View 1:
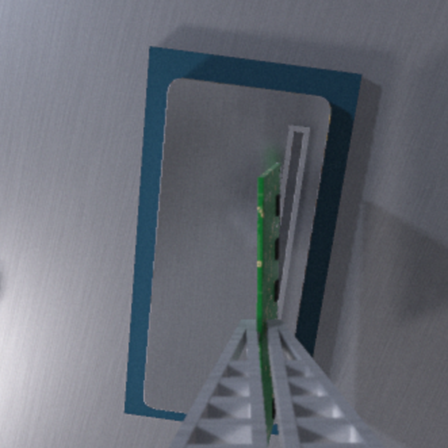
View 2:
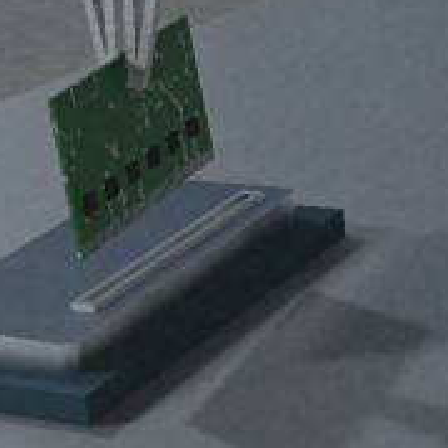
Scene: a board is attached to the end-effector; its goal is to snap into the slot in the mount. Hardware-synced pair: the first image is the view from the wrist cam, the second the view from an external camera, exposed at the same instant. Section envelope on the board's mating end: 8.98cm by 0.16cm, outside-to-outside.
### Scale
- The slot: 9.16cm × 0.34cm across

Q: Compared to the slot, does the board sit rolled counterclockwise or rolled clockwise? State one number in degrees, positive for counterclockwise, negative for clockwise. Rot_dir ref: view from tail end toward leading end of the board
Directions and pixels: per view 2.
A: 7
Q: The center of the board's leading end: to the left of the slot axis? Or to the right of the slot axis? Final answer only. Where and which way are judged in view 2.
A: Left
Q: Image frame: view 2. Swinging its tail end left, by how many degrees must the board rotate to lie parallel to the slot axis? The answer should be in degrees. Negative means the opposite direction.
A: -5
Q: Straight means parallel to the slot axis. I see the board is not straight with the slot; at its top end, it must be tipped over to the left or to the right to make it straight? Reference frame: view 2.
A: It must be tipped to the right.
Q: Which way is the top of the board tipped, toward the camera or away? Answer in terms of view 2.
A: away
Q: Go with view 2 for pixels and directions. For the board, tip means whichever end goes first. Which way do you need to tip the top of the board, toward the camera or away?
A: toward
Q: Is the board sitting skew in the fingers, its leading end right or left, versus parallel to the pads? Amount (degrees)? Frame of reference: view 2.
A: Right, 10°
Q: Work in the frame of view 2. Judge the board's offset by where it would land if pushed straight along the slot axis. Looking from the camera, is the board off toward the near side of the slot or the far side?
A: Near side
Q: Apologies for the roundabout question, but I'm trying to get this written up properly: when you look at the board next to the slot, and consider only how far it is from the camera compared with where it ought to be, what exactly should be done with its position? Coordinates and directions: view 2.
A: Move it farther from the camera
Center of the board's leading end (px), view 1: (276, 294)
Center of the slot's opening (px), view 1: (280, 260)
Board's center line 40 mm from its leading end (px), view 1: (260, 336)
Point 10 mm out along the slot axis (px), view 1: (279, 267)
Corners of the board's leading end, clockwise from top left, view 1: (276, 169), (281, 169), (276, 405), (272, 404)
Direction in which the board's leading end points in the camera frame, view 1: [0.15, -0.28, 0.95]
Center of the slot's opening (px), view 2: (172, 244)
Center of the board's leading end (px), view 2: (151, 206)
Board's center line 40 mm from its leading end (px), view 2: (123, 66)
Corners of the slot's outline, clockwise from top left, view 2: (81, 300), (243, 193), (253, 194), (92, 301)
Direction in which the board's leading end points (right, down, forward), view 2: [0.20, 0.98, 0.09]
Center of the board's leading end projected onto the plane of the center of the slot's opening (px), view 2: (156, 254)
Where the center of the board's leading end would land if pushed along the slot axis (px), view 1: (276, 282)
